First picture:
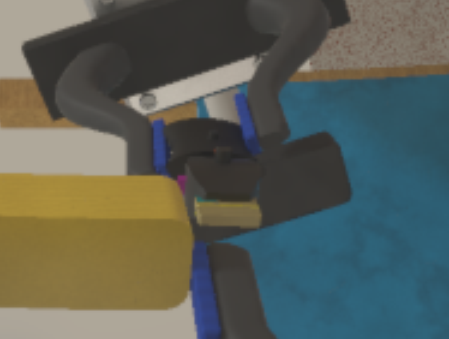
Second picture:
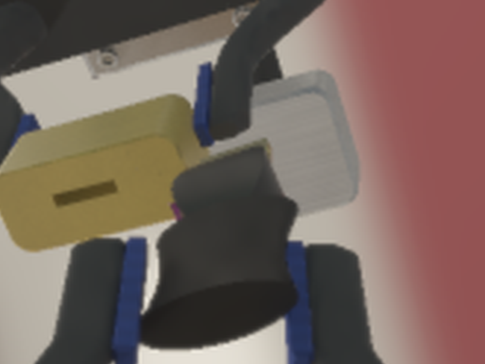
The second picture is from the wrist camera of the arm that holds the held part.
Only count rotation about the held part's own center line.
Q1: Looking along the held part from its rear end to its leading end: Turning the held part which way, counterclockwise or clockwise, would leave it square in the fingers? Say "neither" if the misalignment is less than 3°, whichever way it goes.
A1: clockwise
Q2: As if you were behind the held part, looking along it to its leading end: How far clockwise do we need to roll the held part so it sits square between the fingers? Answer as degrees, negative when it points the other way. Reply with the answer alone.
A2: 24
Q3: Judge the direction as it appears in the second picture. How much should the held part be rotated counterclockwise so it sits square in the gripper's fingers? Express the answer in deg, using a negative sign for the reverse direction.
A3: -24
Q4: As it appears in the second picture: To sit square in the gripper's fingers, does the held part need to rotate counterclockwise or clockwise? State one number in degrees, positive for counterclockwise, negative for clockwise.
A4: -24
